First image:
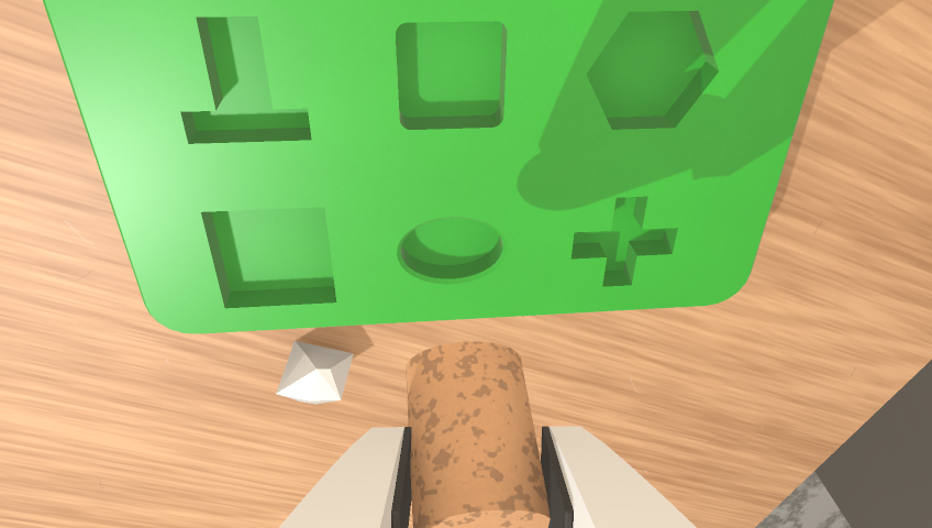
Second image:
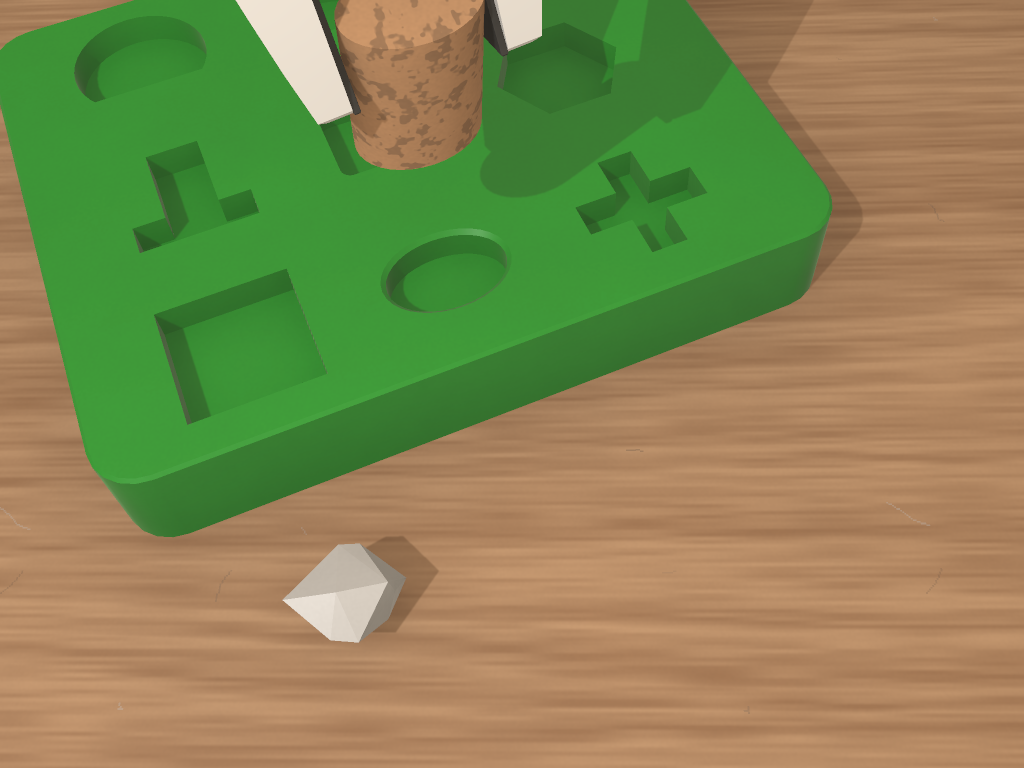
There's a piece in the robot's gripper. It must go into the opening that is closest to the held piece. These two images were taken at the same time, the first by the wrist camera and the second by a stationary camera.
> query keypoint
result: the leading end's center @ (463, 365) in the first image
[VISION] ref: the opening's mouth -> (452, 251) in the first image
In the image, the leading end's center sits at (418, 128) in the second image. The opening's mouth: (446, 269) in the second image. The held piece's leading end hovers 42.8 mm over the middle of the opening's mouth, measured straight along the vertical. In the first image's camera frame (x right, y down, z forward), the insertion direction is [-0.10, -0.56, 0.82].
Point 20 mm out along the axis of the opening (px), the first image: (459, 297)
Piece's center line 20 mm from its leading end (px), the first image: (474, 453)
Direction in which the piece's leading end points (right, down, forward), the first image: [-0.10, -0.72, 0.69]
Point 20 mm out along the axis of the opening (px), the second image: (436, 208)
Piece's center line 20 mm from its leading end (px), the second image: (413, 60)
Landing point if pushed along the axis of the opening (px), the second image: (441, 272)
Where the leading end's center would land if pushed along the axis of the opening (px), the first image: (448, 252)

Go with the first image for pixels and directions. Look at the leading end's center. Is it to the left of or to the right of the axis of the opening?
Left

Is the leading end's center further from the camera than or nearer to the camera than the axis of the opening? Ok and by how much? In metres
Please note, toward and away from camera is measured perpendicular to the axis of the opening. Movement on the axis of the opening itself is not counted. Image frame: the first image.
0.0001 m further

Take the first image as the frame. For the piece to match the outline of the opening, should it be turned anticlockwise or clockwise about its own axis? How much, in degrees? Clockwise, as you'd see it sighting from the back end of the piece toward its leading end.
0 degrees

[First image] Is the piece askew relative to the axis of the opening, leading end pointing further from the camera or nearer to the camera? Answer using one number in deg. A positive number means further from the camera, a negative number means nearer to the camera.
-12

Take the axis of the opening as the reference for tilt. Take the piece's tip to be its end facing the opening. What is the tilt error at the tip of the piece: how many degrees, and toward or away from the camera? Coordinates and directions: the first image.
12° toward the camera

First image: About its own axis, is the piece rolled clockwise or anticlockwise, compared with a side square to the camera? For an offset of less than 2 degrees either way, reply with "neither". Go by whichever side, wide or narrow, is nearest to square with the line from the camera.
Clockwise
